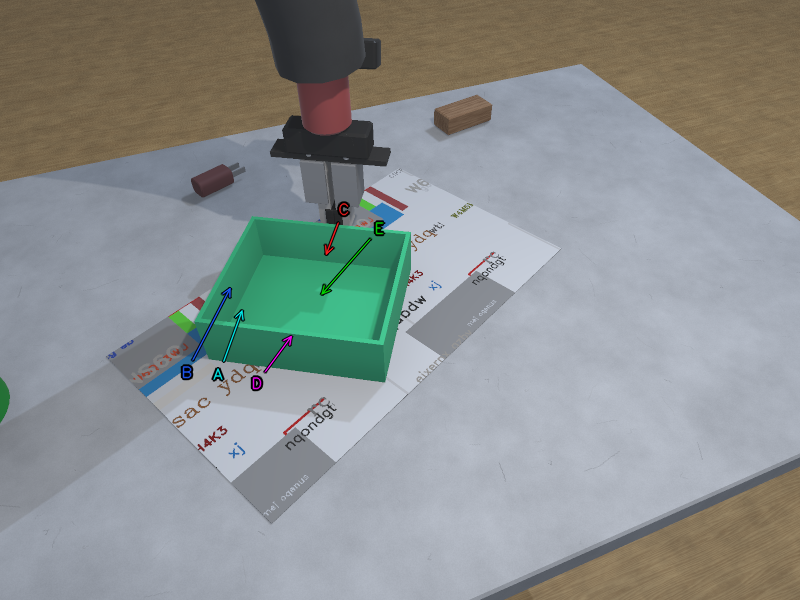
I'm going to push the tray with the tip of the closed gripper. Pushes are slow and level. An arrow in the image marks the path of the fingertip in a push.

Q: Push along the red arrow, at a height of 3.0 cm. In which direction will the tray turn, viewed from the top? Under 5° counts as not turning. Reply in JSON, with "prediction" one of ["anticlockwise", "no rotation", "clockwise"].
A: {"prediction": "no rotation"}
